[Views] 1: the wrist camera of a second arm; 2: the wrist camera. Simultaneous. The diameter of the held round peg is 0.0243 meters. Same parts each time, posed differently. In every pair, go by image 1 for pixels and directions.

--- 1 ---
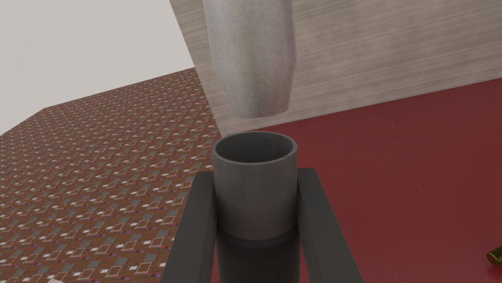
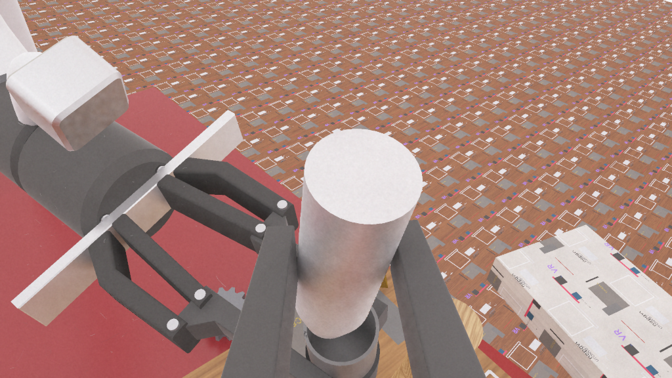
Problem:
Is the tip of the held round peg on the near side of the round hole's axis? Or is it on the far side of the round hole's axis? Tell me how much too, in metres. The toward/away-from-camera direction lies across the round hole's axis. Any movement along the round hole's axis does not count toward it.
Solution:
0.003 m to the near side

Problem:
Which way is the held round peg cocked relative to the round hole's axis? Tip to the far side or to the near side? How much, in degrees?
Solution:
5.9 degrees to the near side
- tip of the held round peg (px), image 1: [260, 111]
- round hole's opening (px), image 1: [254, 145]
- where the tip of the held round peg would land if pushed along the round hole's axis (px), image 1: [262, 149]
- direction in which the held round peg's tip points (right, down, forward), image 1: [0.12, 0.95, 0.28]

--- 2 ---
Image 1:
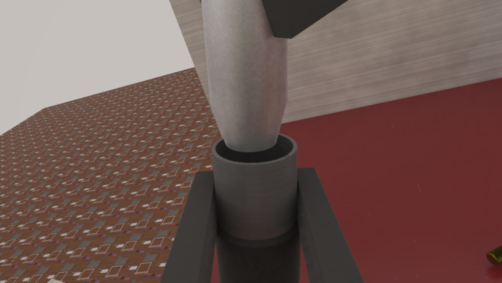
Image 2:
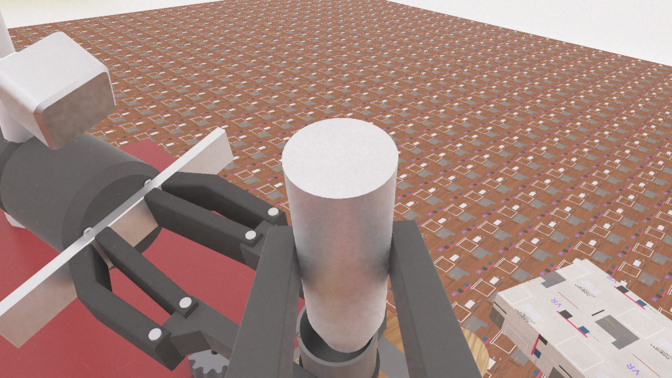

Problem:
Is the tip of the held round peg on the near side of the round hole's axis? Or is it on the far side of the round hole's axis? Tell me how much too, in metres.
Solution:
0.003 m to the far side

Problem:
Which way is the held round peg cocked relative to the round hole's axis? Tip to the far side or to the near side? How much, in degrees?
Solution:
0.0 degrees
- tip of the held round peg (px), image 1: [250, 141]
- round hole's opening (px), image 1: [254, 145]
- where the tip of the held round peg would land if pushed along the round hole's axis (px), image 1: [250, 142]
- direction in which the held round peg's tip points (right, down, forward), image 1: [0.04, 0.92, 0.38]

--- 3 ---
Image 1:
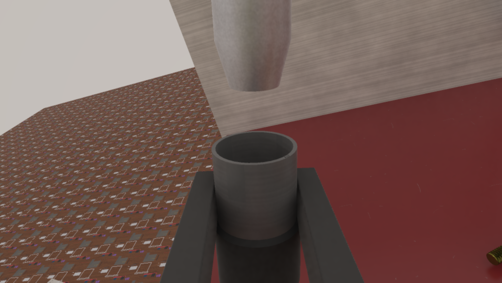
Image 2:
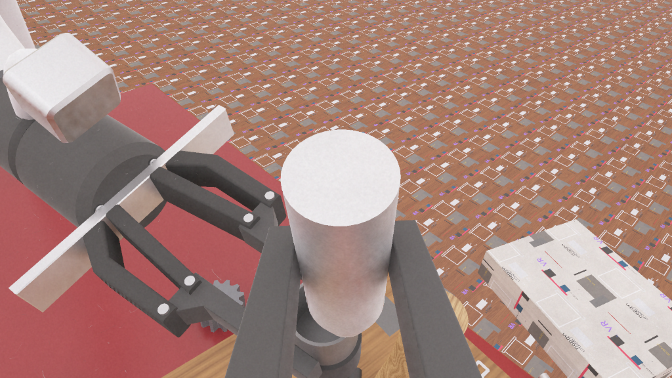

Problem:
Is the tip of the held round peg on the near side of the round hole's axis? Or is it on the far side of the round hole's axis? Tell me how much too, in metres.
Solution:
0.012 m to the far side

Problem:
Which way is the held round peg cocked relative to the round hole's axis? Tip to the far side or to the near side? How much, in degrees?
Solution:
0.2 degrees to the far side
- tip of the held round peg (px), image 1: [254, 85]
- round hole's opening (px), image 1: [254, 145]
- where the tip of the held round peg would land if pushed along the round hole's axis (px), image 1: [256, 132]
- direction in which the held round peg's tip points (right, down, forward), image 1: [0.04, 0.92, 0.38]
